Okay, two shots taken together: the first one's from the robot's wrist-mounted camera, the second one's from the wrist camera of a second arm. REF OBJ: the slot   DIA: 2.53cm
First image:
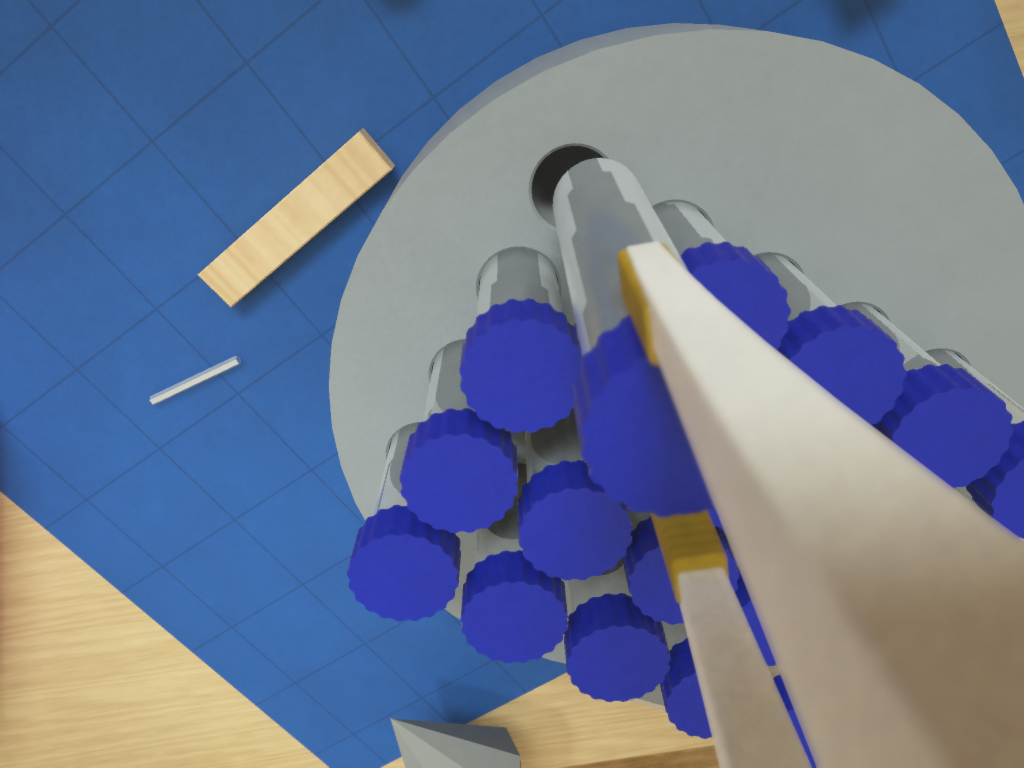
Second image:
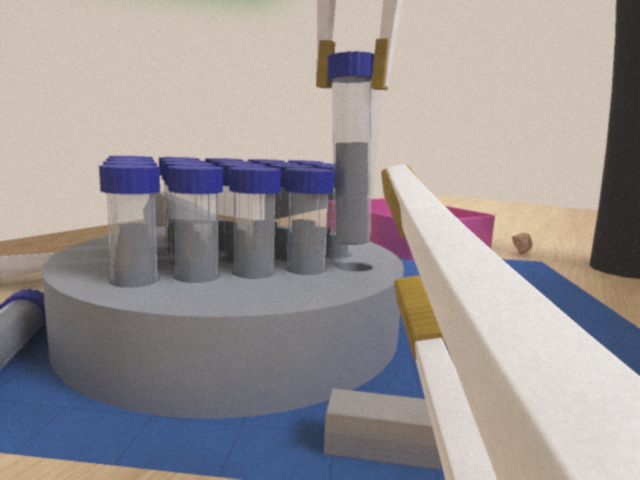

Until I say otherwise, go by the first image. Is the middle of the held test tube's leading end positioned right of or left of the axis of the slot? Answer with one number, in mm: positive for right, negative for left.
4.9
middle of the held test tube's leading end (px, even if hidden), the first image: (596,201)
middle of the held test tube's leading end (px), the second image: (351,241)
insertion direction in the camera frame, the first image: [-0.01, -0.44, 0.90]
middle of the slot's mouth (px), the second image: (353,266)
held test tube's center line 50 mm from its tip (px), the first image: (621,268)
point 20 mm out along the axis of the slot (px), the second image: (355,237)
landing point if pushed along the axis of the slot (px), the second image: (350,267)
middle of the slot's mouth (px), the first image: (573,190)
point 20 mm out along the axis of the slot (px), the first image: (579,206)
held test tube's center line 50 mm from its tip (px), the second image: (351,166)

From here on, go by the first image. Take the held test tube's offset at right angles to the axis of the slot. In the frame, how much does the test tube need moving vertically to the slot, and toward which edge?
0.6 mm, toward the bottom edge

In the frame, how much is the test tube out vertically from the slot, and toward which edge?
0.6 mm, toward the top edge

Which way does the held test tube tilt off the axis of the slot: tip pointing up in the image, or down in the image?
up

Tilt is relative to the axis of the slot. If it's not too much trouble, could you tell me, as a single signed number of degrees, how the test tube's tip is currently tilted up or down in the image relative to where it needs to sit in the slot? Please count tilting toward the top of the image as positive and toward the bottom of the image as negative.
+3.7°
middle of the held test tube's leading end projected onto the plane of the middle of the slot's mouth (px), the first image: (590,187)

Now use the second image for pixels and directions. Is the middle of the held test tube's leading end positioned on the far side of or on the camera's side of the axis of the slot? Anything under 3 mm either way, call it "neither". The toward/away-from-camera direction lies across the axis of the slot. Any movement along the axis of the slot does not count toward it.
camera's side
